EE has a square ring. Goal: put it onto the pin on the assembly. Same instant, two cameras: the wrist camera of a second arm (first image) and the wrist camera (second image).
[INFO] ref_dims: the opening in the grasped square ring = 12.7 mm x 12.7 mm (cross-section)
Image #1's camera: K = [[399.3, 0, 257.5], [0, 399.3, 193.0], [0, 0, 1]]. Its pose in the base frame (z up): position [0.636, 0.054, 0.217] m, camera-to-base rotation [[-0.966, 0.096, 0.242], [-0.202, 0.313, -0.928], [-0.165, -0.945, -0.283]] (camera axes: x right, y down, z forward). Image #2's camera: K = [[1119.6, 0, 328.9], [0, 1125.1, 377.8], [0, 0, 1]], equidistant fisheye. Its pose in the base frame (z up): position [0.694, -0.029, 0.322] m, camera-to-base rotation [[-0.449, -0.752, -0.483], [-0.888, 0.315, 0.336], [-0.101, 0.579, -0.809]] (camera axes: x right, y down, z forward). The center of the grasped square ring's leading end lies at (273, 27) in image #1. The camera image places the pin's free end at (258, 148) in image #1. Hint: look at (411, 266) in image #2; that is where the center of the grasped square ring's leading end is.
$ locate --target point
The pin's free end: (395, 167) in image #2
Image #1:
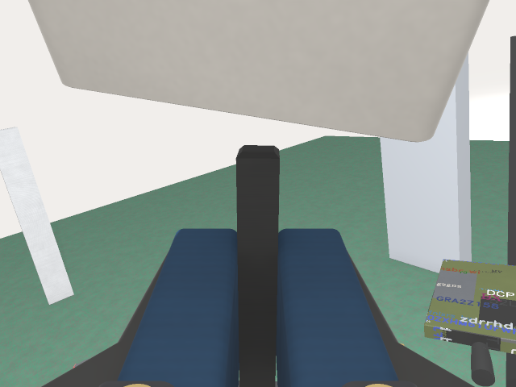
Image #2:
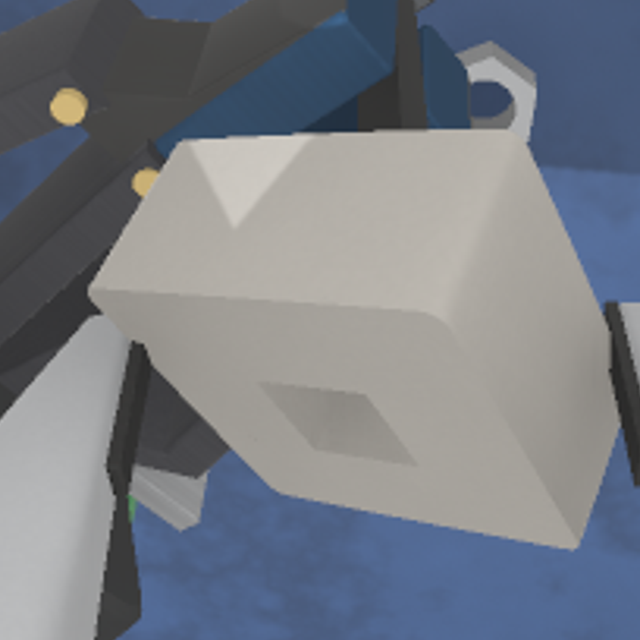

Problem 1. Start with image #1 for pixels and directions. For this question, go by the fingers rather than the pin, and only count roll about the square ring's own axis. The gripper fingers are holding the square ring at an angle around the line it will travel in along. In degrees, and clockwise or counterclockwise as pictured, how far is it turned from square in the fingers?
25.6 degrees, counterclockwise
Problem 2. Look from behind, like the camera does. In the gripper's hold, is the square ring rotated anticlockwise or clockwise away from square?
It's rotated anticlockwise by 25.6 degrees.
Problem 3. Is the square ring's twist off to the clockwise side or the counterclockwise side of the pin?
clockwise
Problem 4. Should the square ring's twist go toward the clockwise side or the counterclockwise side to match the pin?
counterclockwise
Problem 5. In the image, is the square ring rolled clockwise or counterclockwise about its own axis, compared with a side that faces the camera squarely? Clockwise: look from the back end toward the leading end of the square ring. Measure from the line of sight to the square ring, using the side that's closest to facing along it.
Clockwise
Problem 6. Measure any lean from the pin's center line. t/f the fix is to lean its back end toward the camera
false
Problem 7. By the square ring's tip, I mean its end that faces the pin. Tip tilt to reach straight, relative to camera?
29.0° toward the camera.
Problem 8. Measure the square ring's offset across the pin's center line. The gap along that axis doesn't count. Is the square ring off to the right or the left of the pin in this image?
The right
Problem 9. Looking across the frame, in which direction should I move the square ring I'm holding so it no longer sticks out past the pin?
To the left.
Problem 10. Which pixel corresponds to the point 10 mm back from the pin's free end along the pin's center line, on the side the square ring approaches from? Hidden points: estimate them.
(258, 76)
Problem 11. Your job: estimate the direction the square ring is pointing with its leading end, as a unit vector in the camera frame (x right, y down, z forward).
[0.00, 0.68, 0.74]
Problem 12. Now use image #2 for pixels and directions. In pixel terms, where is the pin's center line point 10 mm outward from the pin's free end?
(398, 219)
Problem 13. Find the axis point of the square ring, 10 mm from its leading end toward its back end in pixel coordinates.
(374, 345)
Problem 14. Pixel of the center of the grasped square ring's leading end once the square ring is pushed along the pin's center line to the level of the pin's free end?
(405, 177)
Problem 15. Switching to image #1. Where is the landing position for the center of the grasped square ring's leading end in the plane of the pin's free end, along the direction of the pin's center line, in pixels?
(271, 148)
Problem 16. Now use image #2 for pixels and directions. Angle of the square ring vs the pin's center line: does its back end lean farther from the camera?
Yes
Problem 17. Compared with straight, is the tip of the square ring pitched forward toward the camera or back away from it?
The tip is pitched forward toward the camera.
